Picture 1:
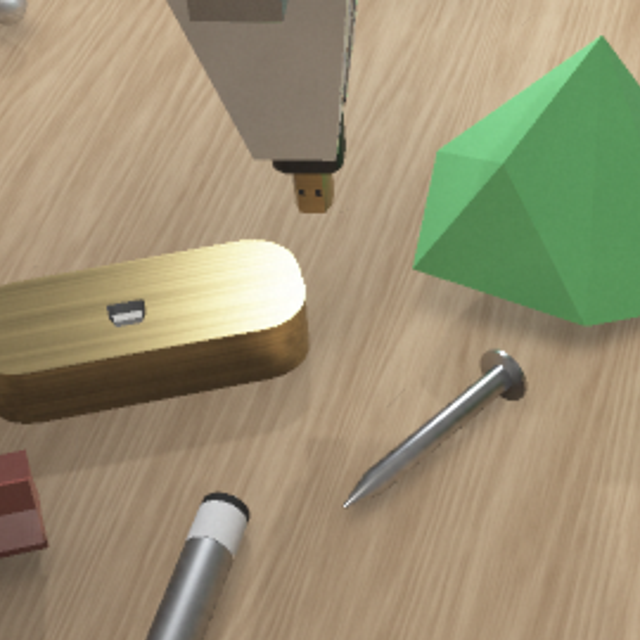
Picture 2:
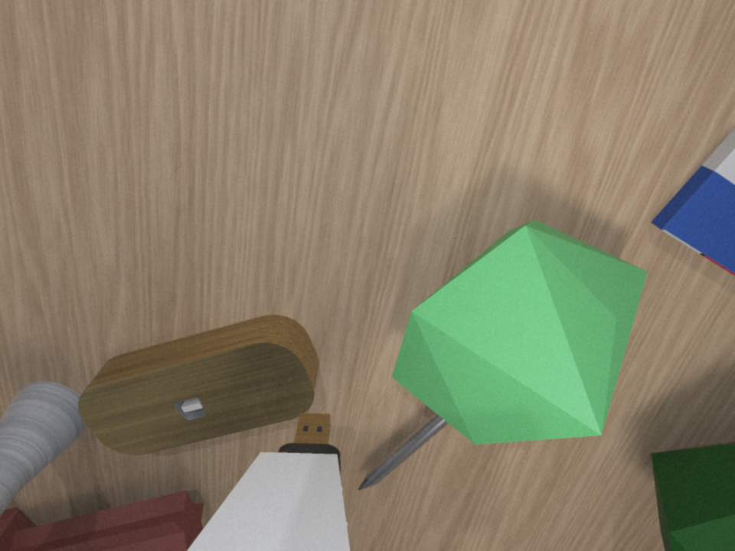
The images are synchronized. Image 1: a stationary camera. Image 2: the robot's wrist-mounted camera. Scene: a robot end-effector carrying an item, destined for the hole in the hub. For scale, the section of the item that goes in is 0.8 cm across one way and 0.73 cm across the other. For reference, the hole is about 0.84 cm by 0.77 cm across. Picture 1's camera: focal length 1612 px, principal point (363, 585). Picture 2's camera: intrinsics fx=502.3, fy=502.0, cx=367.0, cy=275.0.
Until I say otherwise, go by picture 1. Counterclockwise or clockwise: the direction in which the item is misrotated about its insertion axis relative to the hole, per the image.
clockwise

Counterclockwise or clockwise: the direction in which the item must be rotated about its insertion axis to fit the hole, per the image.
counterclockwise

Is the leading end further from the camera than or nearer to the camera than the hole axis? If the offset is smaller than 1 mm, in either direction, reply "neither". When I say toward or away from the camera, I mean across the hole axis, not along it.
Further

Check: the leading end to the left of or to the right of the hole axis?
Right

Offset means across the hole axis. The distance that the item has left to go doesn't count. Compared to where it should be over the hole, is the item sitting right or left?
right
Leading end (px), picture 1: (314, 202)
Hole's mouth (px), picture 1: (127, 313)
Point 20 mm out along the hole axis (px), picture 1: (112, 243)
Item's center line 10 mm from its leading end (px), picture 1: (310, 165)
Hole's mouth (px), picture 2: (191, 409)
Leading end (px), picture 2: (315, 422)
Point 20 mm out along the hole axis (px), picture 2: (168, 459)
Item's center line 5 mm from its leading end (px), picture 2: (313, 437)
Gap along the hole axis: 20.3 mm
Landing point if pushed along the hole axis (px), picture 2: (322, 374)
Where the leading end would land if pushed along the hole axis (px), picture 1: (320, 274)
